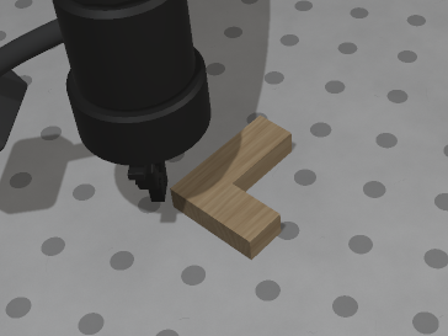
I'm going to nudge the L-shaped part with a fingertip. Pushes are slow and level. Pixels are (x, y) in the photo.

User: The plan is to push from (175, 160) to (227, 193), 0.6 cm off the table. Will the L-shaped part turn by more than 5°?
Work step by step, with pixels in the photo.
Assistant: In the photo, it goes mostly right.
The center of mass is at (235, 185).
The push's line passes below the center of mass.
Pushing right, below the center of mass, turns it counterclockwise.
Answer: Yes.
